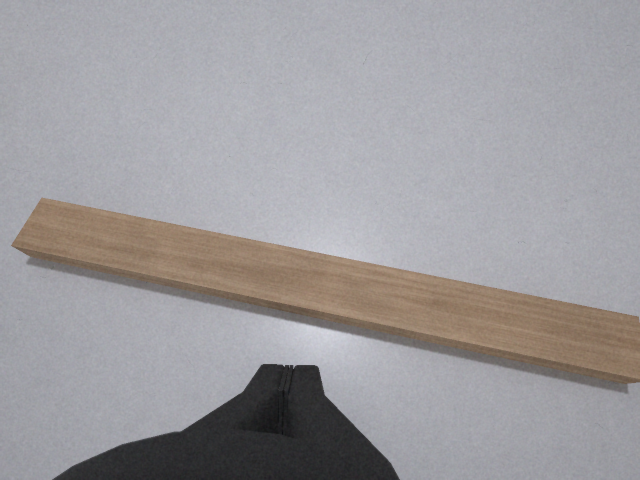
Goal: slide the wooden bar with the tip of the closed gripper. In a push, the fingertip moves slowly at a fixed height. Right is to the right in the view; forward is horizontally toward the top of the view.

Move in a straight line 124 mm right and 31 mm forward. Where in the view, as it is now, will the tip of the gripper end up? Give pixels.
(585, 309)

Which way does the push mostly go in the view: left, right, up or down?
right

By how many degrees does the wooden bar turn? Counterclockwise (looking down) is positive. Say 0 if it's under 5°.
11
